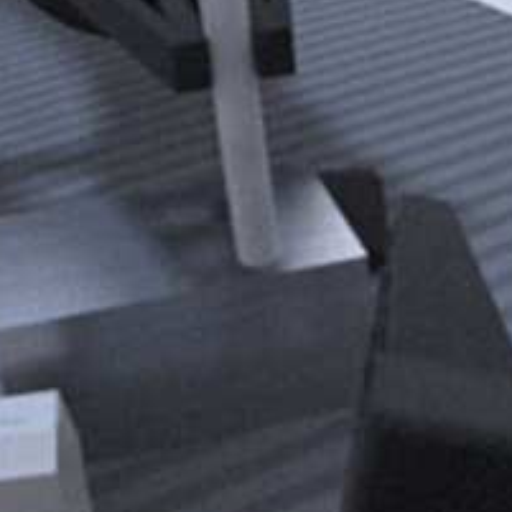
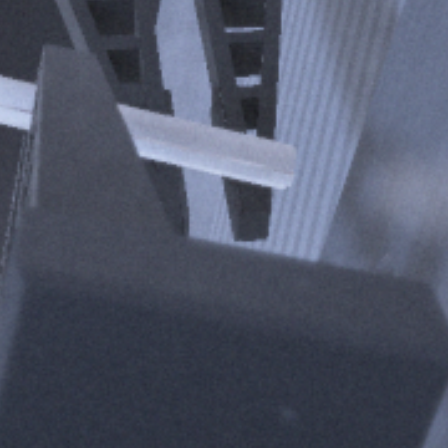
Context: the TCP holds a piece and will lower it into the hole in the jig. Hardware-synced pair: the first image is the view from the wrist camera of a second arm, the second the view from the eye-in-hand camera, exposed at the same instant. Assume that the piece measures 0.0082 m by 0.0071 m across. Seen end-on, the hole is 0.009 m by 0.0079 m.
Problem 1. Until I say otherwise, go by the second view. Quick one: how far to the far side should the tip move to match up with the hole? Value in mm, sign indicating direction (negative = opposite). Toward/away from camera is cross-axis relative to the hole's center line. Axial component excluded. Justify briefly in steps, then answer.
The second view: tip at x=287, y=167, hole at x=382, y=285
The first view: tip at x=259, y=255, hole at x=226, y=210
Let g be the gap along the axis, d the offset away from the second view's camera, and s the offset downward in the second view
s ≈ -13.9 mm
In the second view it looks 16.7 mm out along the axis: 0.94 g + 0.34 d + 0.02 s = 16.7
In the first view it looks -8.3 mm out along the axis: 0.88 g - 0.39 d + 0.26 s = -8.3
Solving: g = 7.6 mm, d = 29.1 mm
Answer: -29.1
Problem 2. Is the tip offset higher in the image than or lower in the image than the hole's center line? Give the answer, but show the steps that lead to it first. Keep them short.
Tip at x=287, y=167, hole at x=382, y=285
Gap along the axis ≈ 7.6 mm
Pushed straight in, it lands at x=334, y=176
Its miss has a component of 96.6 px toward the top of the picture
Scale that way ≈ 6.97 px/mm
Offset = 96.6 / 6.97 = 13.9 mm
Answer: Higher
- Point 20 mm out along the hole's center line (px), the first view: x=216, y=118
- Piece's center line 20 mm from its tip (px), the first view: x=243, y=150
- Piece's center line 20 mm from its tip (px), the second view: x=164, y=138
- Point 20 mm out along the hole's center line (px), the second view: x=234, y=256
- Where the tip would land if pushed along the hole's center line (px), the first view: x=263, y=292
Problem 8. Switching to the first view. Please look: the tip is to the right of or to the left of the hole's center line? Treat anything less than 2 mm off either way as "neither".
Right
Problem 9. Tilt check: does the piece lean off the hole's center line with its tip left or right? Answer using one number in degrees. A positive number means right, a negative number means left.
2
